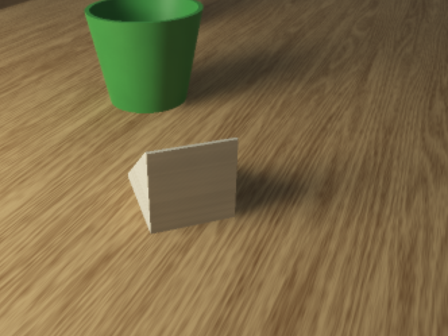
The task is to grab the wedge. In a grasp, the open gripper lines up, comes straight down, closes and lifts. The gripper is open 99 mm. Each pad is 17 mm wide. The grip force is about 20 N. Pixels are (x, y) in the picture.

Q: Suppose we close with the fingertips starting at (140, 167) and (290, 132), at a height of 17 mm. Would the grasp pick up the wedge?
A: No.
